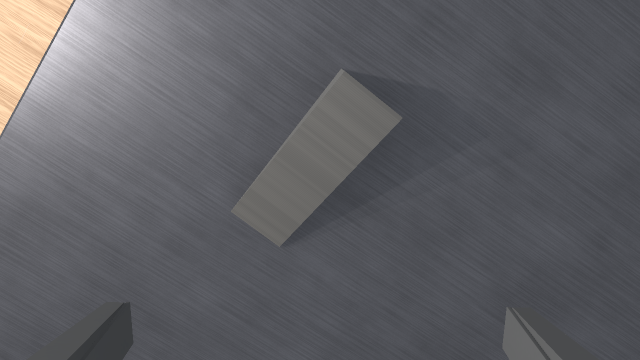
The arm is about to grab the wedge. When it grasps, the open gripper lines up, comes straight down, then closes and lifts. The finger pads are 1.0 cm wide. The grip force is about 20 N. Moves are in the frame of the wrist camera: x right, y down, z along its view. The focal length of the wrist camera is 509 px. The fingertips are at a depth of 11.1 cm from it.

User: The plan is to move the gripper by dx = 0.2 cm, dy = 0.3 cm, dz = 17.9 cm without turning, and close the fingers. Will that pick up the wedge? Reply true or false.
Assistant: false

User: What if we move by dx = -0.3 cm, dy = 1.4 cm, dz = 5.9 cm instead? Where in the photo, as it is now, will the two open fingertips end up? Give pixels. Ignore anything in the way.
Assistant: (187, 313) and (429, 316)

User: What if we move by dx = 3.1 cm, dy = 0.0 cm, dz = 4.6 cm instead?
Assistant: (288, 280) and (550, 283)

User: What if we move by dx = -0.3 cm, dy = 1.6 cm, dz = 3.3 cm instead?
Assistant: (164, 345) and (451, 349)

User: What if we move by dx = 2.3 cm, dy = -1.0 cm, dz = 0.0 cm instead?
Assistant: (236, 278) and (608, 283)

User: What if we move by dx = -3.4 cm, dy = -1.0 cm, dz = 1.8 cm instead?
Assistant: (22, 264) and (342, 268)

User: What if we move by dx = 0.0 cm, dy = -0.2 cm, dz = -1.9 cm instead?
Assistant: (94, 342) and (541, 348)
